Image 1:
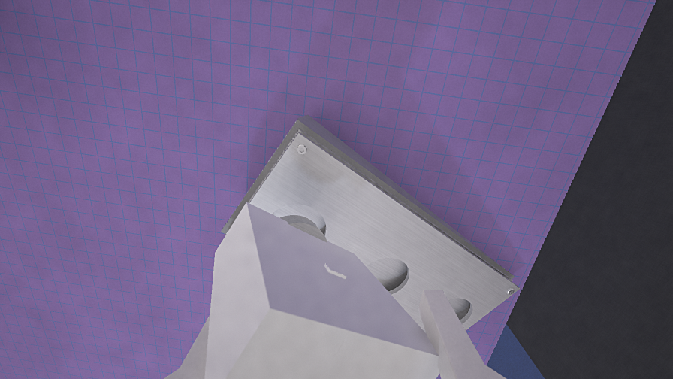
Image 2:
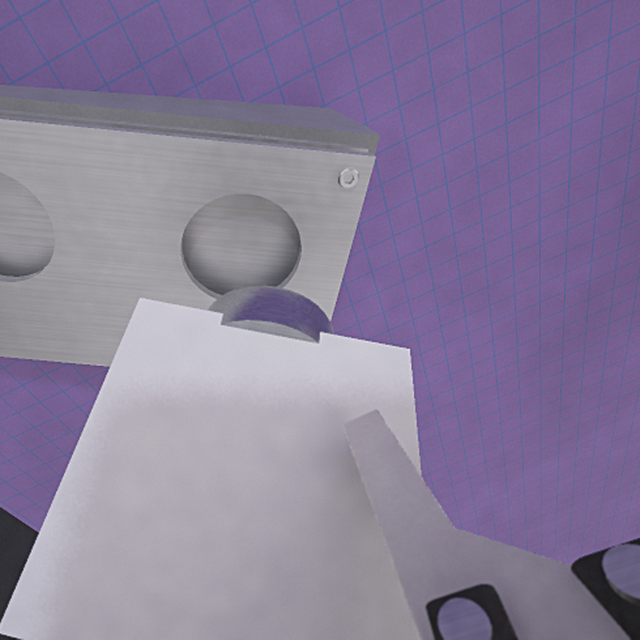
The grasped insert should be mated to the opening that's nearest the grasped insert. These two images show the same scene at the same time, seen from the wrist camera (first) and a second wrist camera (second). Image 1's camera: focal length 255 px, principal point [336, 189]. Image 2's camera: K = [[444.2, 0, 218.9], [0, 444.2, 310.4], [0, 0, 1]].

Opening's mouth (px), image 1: [296, 230]
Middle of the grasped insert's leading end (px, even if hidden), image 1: [289, 245]
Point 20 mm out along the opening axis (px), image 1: [295, 253]
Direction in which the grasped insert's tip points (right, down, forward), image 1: [-0.38, -0.27, 0.88]
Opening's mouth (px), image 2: [240, 252]
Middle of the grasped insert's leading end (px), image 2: [268, 328]
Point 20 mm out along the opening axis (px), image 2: [240, 290]
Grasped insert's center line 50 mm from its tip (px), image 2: [228, 565]
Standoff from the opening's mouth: 25.5 mm
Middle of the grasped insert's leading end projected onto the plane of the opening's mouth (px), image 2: [263, 275]
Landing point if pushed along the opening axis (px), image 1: [292, 215]

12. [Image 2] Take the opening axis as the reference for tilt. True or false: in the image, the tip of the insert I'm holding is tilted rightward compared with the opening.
True

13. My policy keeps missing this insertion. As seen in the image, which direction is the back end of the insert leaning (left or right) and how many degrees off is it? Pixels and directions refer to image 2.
Left, 11 degrees

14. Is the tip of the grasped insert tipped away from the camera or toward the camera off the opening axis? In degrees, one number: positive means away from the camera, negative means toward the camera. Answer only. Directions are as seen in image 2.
-15

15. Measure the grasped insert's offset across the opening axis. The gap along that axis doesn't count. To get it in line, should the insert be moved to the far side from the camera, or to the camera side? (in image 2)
To the camera side, 7.6 mm.

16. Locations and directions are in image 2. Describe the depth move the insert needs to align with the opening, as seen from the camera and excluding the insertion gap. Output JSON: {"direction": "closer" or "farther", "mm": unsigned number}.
{"direction": "closer", "mm": 7.6}

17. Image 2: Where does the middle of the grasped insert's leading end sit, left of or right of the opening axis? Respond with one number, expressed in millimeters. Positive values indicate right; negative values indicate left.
6.0

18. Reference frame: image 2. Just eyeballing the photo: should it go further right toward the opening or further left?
It should go further left.

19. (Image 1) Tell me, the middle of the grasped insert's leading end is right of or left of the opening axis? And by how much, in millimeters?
Left, 3.0 mm

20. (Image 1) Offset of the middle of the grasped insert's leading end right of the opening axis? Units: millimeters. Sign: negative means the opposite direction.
-3.0
